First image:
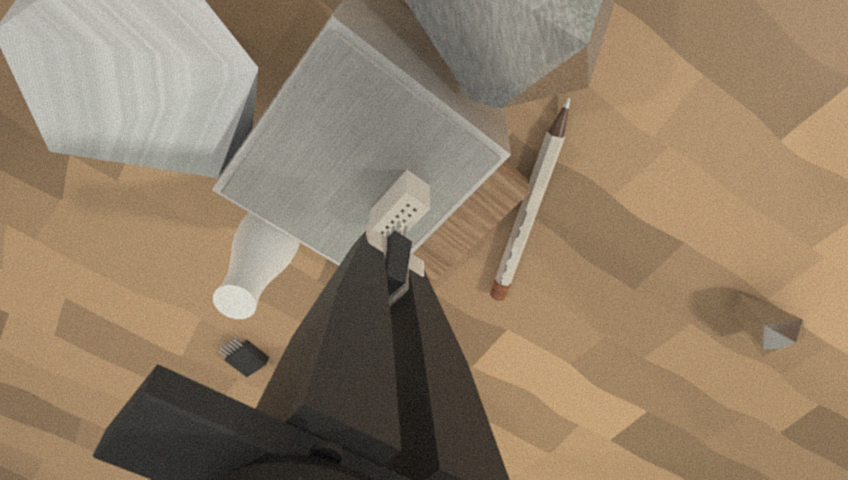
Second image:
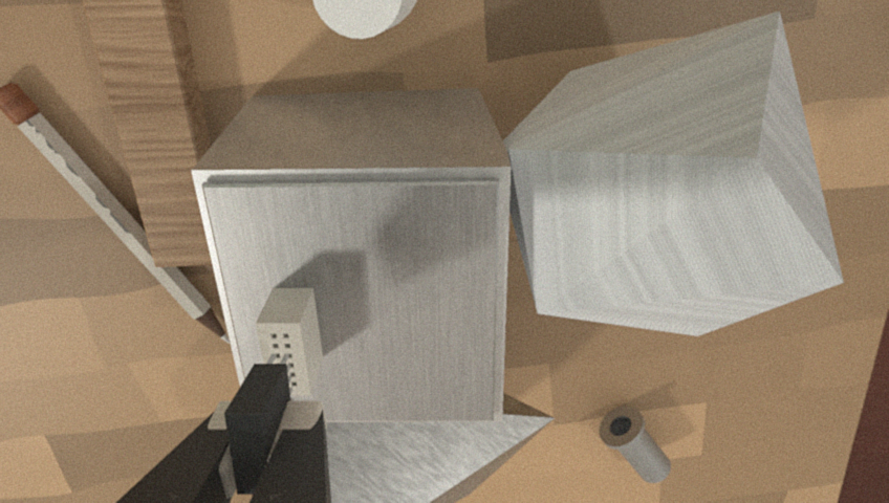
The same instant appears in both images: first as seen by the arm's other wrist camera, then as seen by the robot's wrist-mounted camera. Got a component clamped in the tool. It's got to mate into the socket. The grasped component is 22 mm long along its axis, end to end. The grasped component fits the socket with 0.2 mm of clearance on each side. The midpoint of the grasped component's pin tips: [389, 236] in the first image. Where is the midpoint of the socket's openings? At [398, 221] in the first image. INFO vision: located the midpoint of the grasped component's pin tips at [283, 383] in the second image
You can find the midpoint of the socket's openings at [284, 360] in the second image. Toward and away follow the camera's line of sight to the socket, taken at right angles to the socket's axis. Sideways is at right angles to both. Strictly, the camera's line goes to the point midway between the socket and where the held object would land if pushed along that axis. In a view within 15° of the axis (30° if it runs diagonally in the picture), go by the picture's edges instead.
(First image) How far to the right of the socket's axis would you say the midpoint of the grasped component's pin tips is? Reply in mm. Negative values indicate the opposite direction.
-2.3
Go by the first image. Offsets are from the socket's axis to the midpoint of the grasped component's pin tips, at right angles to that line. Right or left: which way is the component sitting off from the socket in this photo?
left
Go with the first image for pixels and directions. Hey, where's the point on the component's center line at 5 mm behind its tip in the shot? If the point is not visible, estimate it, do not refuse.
[386, 248]
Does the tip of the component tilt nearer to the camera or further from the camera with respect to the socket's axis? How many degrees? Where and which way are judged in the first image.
7° nearer
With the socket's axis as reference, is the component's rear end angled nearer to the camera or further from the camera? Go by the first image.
further
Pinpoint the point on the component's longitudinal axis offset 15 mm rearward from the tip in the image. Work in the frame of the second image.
[261, 429]
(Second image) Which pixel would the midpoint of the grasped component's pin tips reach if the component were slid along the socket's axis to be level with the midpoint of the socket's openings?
[293, 357]
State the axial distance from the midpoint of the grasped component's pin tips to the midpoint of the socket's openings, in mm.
8.3
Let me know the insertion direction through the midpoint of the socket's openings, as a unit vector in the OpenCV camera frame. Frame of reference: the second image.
[0.02, -0.48, 0.88]
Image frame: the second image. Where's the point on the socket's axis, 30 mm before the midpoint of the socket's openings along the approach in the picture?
[240, 472]
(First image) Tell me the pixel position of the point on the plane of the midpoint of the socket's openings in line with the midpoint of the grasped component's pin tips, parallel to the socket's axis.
[390, 220]
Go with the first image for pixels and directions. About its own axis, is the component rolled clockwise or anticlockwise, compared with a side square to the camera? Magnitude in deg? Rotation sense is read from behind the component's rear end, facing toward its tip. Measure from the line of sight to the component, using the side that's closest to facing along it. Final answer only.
28° clockwise
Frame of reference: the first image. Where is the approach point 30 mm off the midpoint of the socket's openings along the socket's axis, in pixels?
[394, 286]
